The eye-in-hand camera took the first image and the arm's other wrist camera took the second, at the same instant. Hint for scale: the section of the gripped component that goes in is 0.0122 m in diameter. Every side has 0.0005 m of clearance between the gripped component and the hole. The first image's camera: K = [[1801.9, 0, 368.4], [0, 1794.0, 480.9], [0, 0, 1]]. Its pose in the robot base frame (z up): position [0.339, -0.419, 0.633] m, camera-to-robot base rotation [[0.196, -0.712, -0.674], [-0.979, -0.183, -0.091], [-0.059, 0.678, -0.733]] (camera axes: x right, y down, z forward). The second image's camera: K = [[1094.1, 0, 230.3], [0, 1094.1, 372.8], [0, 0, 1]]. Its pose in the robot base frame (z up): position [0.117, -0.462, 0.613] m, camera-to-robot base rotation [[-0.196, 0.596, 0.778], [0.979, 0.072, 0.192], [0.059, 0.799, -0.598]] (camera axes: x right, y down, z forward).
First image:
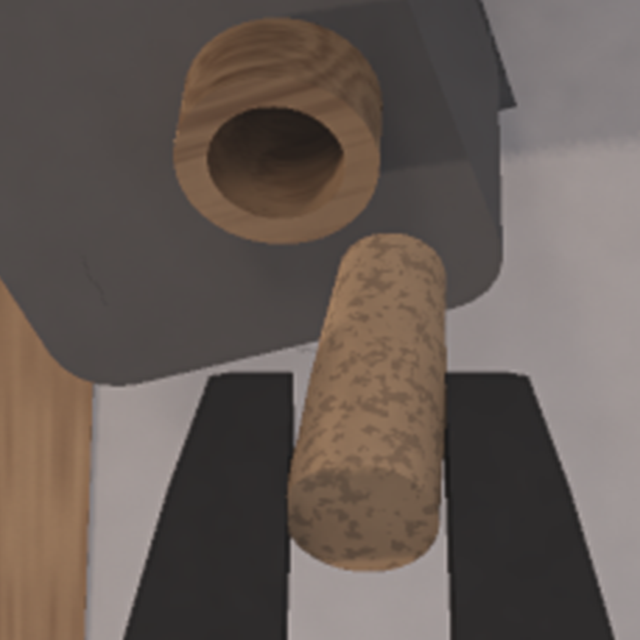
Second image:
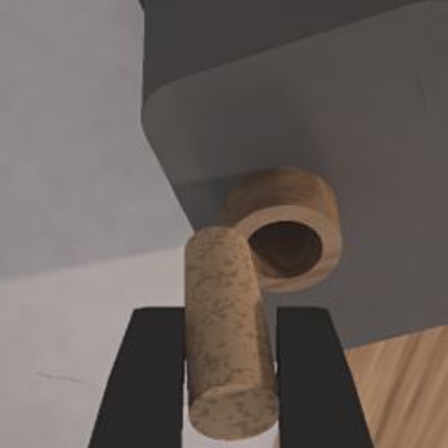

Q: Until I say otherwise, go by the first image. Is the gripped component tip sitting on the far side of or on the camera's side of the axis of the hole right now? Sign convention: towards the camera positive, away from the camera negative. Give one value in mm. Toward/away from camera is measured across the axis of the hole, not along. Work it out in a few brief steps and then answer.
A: The first image: tip at (392, 275), hole at (276, 164)
The second image: tip at (216, 250), hole at (283, 250)
Let g be the gap along the axis, d the offset away from the first image's camera, and s the offset to the right in the first image
s ≈ 11.7 mm
In the first image it looks 9.0 mm out along the axis: 0.61 g + 0.79 d - 0.04 s = 9.0
In the second image it looks -1.1 mm out along the axis: 0.68 g - 0.72 d - 0.13 s = -1.1
Solving: g = 7.3 mm, d = 6.3 mm
Final answer: -6.3
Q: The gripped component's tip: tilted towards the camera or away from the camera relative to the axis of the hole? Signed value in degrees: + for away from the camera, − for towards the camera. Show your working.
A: Tip at (392, 275)
30 mm back along its center line: (363, 502)
If it were straight, that would be at (383, 510)
The difference has a component of 6.2 px towards the camera
At about 8.07 px/mm, that's 6.2 / 8.07 = 0.8 mm
Its rear end leans asin(0.8 / 30) = 2° that way, so its tip points away from the camera
Final answer: 2
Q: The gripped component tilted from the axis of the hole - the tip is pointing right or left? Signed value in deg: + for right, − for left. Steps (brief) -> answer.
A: Tip at (392, 275)
30 mm back along its center line: (363, 502)
If it were straight, that would be at (383, 510)
The difference has a component of 21.4 px left
At about 12.05 px/mm, that's 21.4 / 12.05 = 1.8 mm
Its rear end leans asin(1.8 / 30) = 3° that way, so its tip points right
Final answer: 3
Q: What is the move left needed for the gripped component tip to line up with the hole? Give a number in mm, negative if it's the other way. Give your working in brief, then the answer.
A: Tip at (392, 275), hole at (276, 164)
Gap along the axis ≈ 7.4 mm
Pushed straight in, it lands at (394, 226)
Its miss has a component of 122.1 px right
Scale that way ≈ 10.44 px/mm
Offset = 122.1 / 10.44 = 11.7 mm
Final answer: 11.7
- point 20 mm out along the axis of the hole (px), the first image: (260, 304)
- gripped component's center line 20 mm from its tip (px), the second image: (227, 347)
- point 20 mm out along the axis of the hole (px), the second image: (291, 339)
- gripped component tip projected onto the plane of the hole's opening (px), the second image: (215, 218)
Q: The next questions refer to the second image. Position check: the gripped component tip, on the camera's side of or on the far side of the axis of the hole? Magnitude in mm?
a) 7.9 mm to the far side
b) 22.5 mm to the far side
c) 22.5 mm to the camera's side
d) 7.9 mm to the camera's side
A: d
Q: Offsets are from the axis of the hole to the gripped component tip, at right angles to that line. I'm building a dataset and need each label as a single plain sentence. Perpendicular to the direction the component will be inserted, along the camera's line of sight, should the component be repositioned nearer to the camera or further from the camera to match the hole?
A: It should be repositioned further from the camera.
